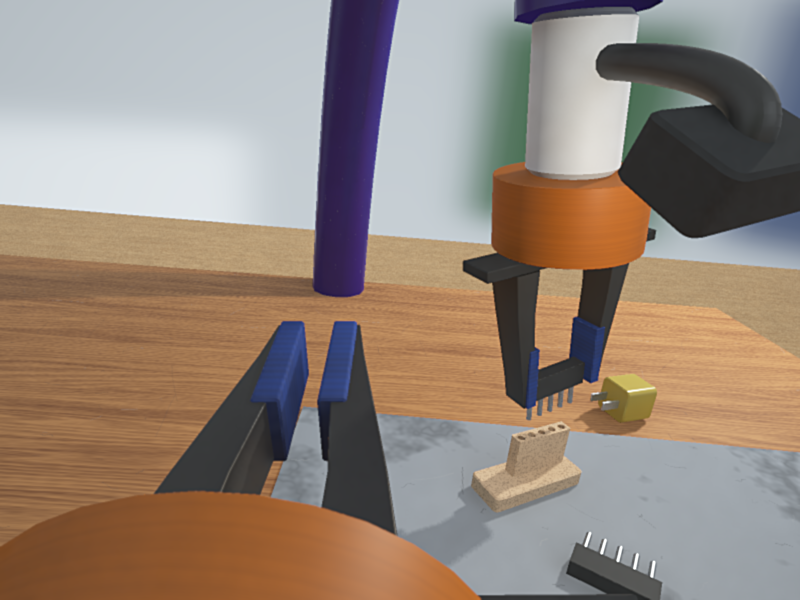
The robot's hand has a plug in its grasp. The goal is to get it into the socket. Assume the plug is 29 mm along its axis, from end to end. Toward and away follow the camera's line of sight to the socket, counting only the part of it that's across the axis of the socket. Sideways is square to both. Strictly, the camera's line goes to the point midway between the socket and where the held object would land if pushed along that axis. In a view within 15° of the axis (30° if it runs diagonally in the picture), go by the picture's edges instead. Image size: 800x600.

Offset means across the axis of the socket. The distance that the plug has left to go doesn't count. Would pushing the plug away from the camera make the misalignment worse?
Yes
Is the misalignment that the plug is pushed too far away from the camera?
Yes
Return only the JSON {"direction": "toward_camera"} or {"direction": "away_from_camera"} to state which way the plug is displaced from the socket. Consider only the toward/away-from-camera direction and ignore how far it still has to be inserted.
{"direction": "away_from_camera"}
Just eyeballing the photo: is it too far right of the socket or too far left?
It's too far right.
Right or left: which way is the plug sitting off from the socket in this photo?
right
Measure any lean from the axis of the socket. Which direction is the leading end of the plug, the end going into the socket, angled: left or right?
right
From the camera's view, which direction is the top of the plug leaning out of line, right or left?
Left
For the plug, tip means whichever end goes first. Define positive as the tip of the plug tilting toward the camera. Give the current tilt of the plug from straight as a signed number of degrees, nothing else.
-6
